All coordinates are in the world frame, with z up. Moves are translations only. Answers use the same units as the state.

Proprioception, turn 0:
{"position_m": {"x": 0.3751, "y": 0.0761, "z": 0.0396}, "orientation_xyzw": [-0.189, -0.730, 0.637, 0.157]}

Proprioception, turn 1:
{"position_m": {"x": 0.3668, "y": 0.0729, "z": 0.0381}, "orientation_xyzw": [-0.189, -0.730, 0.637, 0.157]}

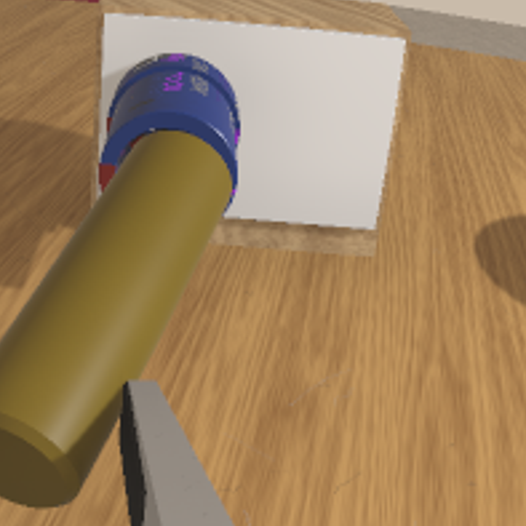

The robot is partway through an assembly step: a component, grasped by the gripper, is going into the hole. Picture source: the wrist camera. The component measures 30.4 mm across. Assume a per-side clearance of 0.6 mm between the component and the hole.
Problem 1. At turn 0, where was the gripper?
{"x": 0.3751, "y": 0.0761, "z": 0.0396}
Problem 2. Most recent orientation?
[-0.189, -0.730, 0.637, 0.157]
